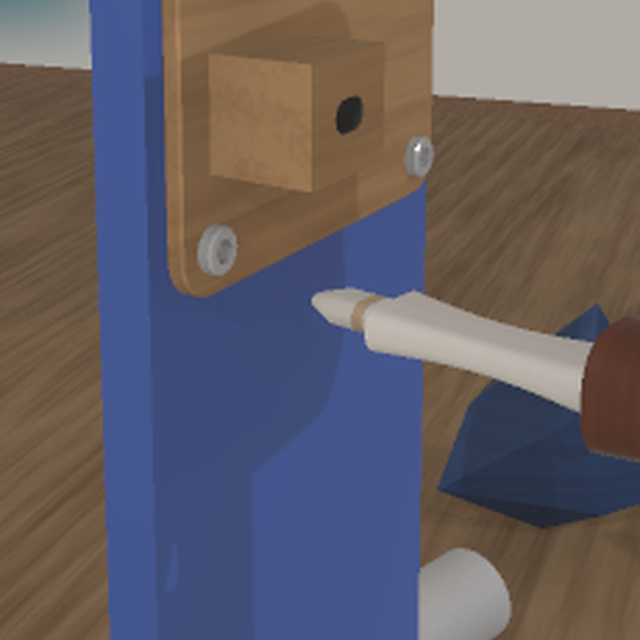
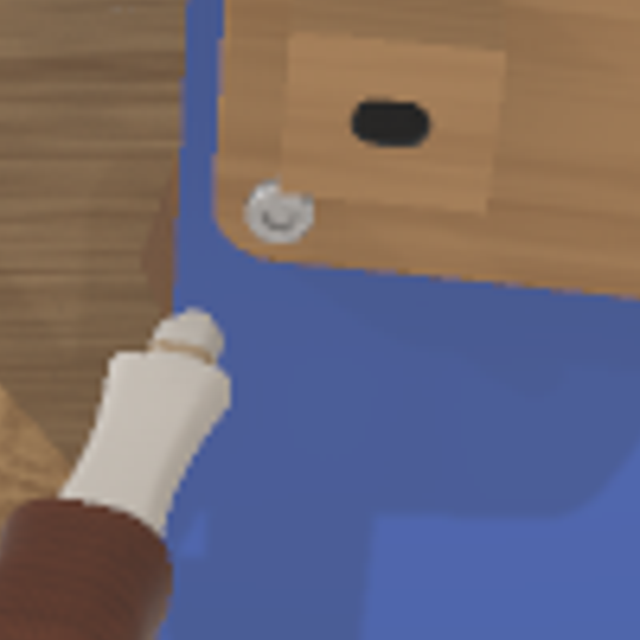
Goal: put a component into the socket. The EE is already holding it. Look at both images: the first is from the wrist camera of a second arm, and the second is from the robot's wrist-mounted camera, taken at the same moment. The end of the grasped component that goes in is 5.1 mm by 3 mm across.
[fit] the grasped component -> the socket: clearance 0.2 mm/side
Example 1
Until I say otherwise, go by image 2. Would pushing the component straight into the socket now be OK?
Not yet. Tilt the component's tail end 9° right, pivoting on its tip. Move the component 12.9 mm right and 16.0 mm towards the camera. Then push it straight in.
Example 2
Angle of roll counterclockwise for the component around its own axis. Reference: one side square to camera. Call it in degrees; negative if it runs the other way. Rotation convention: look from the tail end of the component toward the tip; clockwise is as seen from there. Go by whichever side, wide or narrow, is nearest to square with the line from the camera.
17
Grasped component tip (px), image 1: (318, 298)
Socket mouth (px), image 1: (349, 115)
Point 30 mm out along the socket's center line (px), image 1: (628, 152)
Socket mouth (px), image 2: (390, 123)
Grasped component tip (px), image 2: (199, 318)
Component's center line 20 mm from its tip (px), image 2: (132, 465)
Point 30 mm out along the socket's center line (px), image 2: (386, 348)
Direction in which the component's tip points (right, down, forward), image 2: [0.29, -0.64, 0.71]
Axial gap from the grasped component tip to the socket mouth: 3.9 mm
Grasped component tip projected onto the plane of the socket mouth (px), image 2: (203, 291)
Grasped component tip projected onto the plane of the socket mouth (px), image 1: (285, 291)
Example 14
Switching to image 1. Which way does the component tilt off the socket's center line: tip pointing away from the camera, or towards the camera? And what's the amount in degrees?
8° away
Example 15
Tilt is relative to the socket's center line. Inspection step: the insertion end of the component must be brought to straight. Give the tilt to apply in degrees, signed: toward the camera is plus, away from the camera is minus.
8°
